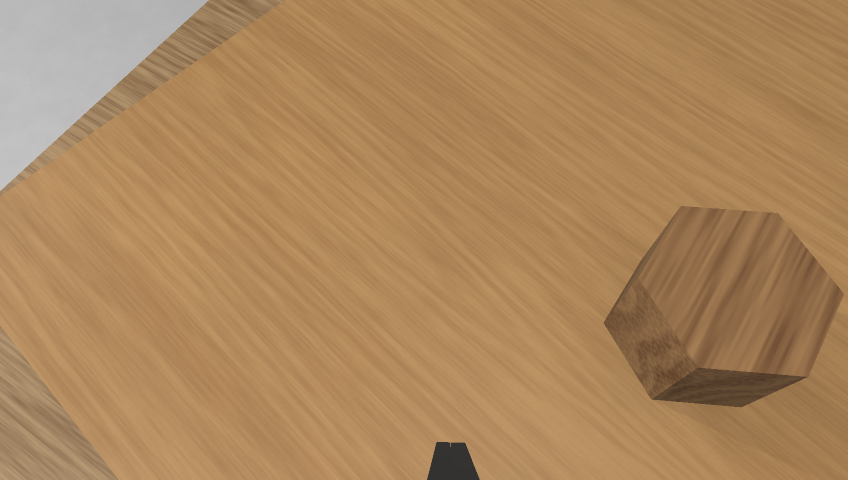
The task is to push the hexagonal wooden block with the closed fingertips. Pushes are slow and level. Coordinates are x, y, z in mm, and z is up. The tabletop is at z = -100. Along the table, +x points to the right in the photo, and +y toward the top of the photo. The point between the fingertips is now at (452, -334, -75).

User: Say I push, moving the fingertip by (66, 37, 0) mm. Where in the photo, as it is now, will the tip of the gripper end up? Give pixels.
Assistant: (674, 327)

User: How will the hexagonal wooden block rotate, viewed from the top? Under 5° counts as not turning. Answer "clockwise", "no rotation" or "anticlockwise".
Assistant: no rotation

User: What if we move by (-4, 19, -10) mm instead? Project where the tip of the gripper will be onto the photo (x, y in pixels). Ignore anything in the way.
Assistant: (434, 397)

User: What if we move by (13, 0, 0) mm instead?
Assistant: (499, 460)

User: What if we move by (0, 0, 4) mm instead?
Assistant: (450, 458)
